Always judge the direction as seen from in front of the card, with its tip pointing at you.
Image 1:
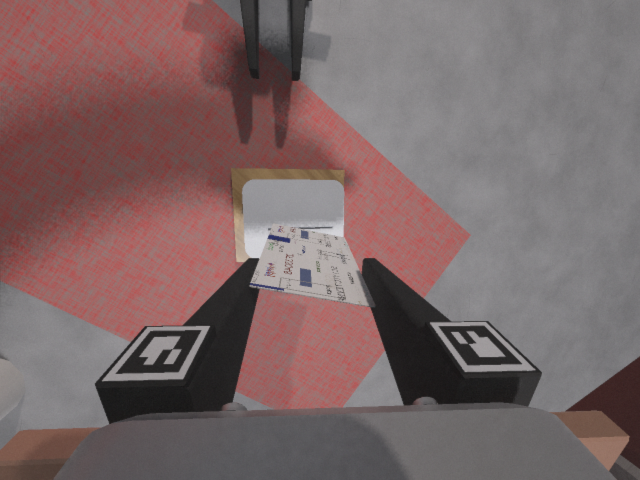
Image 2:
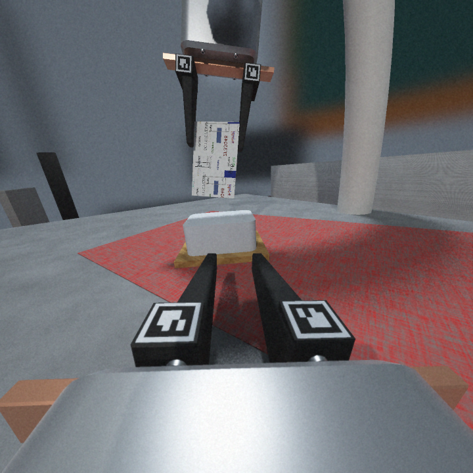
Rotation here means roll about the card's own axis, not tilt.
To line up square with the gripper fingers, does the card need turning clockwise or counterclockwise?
clockwise
